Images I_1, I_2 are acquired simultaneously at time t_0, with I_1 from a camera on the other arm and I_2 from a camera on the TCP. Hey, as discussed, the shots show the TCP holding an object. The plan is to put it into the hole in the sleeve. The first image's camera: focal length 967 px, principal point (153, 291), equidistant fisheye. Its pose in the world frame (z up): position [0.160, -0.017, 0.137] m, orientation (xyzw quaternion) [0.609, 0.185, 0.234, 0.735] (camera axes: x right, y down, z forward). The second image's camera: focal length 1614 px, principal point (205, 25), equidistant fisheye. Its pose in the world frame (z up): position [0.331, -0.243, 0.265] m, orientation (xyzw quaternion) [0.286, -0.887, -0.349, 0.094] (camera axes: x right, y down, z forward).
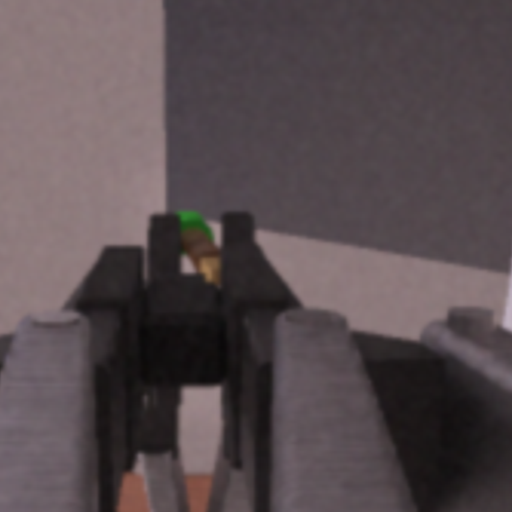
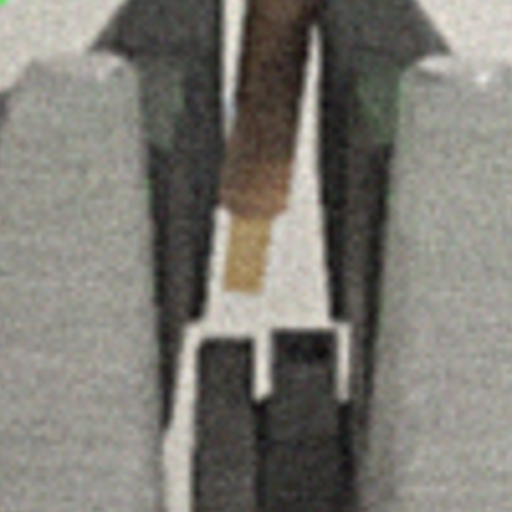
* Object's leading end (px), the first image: (221, 277)
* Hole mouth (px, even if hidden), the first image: (182, 292)
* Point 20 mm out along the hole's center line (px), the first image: (182, 268)
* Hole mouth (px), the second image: (305, 350)
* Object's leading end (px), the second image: (242, 282)
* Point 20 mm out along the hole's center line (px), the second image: (310, 224)
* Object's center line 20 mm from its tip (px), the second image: (261, 144)
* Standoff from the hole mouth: 11 mm
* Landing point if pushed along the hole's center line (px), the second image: (242, 348)
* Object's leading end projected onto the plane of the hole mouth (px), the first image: (224, 290)
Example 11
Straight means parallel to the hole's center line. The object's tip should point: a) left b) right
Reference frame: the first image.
a
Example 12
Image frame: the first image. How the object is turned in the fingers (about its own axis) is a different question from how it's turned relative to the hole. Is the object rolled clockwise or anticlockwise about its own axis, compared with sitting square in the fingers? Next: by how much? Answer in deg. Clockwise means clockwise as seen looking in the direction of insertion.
Hard to tell from this view: probably between 5° clockwise and 24° anticlockwise. A closer look or another angle would help.
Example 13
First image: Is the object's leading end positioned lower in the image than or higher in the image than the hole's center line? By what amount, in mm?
0 mm
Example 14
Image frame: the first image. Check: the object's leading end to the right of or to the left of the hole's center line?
Right
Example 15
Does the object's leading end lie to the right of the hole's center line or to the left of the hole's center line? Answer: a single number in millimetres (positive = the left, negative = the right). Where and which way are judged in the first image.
-7
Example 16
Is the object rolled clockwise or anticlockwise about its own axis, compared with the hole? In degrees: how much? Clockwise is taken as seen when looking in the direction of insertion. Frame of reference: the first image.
Unclear from this view: somewhere between 16° clockwise and 13° anticlockwise. I'd look again from closer, or from another side.
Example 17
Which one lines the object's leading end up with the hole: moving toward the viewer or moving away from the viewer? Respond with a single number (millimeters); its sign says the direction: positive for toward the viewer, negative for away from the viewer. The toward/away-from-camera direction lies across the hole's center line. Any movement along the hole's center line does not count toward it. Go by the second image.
0
